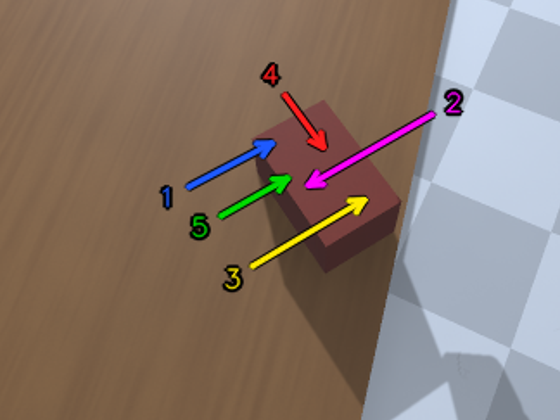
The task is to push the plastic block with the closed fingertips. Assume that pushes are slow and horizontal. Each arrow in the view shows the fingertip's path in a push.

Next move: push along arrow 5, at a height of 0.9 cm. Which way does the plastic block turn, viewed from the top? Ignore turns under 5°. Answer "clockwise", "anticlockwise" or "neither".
clockwise
